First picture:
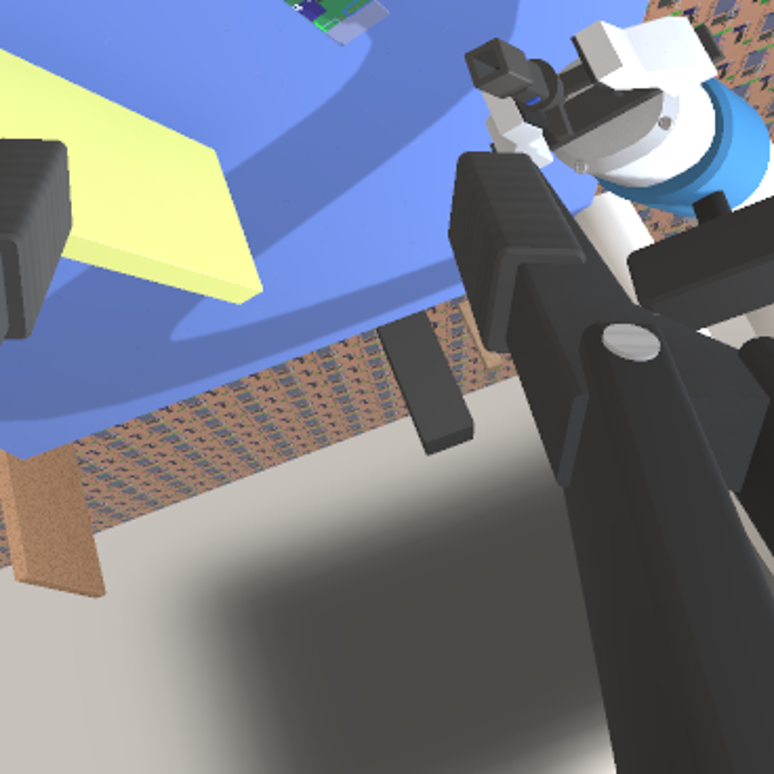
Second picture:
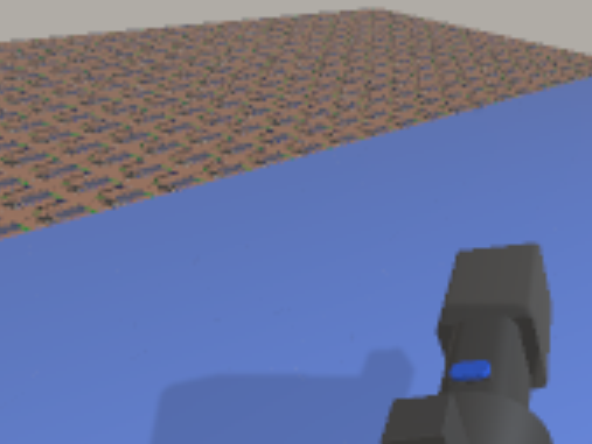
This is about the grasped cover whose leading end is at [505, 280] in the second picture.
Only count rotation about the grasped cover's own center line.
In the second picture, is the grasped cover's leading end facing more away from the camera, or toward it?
Away
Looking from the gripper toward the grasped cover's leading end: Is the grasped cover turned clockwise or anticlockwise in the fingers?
Anticlockwise
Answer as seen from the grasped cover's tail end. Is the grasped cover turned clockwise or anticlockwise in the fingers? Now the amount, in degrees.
Anticlockwise, 5°
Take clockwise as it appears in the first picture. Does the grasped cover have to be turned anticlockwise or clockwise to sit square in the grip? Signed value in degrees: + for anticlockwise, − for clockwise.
+5
